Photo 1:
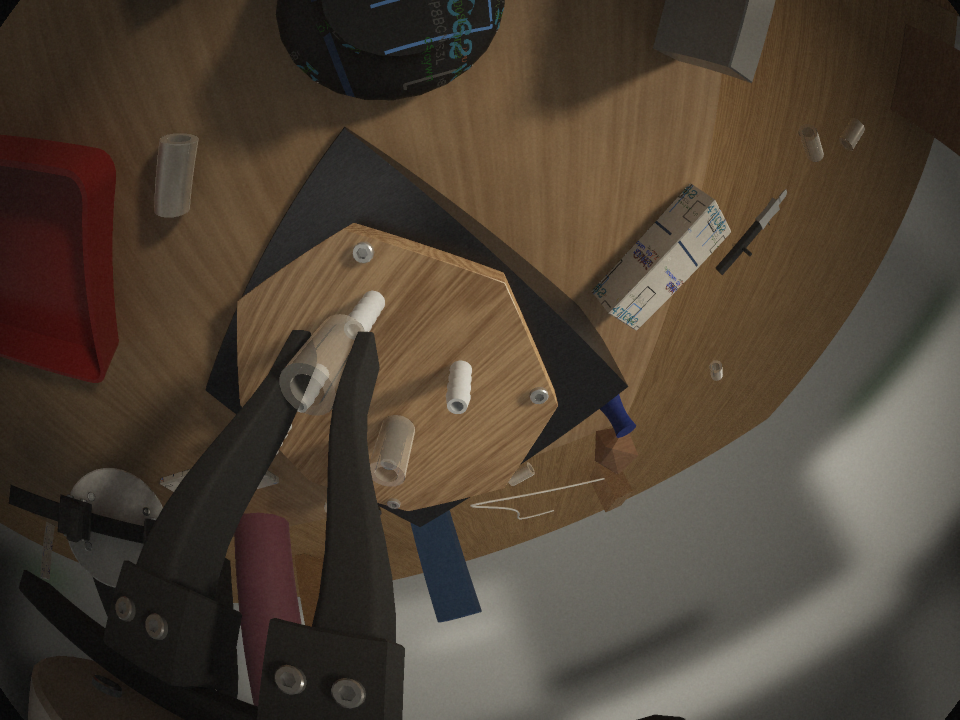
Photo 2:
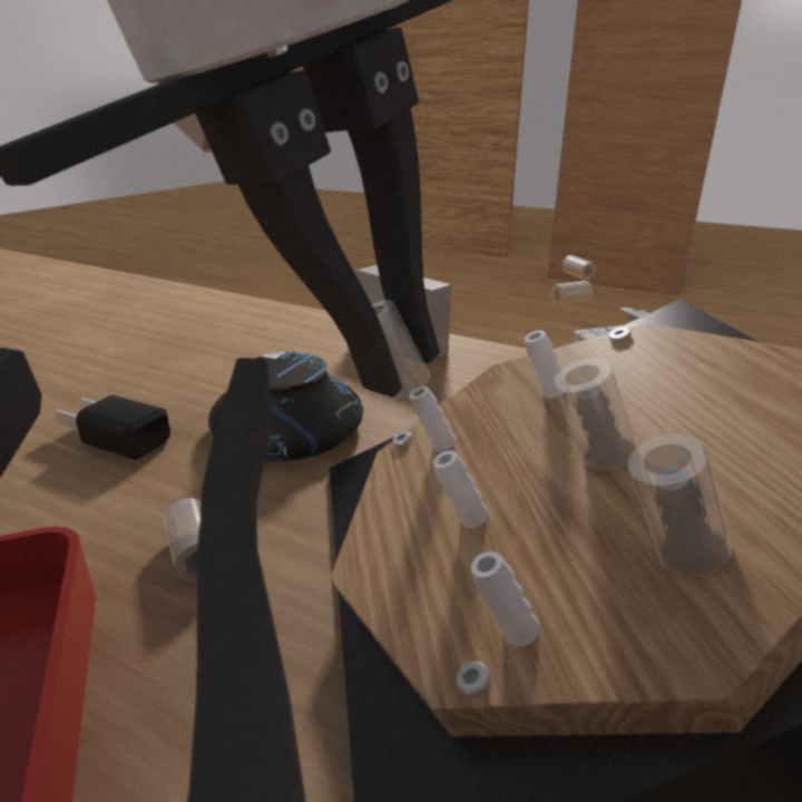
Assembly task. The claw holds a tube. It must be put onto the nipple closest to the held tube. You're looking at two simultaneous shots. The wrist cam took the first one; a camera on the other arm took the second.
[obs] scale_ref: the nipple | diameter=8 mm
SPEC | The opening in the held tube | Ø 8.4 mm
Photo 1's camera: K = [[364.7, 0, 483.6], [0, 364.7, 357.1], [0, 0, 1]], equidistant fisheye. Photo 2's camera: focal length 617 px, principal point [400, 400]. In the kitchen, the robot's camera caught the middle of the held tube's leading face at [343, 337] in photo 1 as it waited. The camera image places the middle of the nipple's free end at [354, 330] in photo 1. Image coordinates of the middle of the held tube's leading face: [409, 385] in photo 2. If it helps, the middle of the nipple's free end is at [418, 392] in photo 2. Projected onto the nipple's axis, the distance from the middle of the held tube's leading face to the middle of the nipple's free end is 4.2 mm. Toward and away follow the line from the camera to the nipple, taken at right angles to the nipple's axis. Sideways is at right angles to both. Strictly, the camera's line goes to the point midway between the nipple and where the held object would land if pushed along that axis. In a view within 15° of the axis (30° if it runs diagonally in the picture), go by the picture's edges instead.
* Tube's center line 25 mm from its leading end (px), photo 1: [307, 389]
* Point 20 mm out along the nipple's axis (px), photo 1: [329, 369]
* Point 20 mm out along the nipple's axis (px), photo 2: [390, 337]
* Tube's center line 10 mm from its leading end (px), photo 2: [395, 357]
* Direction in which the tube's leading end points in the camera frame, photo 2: [0.43, 0.79, 0.44]
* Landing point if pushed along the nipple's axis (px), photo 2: [415, 396]
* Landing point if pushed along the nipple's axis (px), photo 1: [348, 330]
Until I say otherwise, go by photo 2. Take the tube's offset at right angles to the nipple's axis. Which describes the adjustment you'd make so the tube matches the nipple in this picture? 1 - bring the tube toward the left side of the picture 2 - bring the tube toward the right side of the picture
2
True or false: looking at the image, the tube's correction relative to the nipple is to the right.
True
